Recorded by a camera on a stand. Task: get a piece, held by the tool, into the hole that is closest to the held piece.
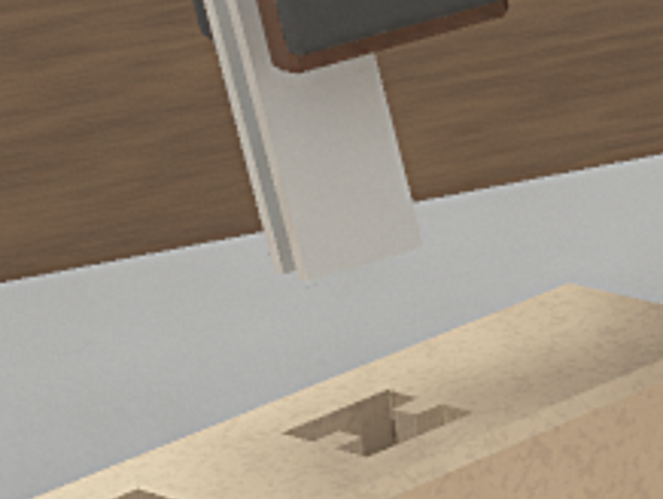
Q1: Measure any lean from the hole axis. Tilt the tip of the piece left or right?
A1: Left
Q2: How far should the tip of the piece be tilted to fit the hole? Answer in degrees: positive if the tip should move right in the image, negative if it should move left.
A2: -6°
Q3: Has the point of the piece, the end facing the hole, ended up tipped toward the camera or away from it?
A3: Toward the camera
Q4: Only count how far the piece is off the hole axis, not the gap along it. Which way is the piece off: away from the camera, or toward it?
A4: away
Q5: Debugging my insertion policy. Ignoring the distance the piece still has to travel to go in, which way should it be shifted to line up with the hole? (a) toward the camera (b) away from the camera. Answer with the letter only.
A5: a
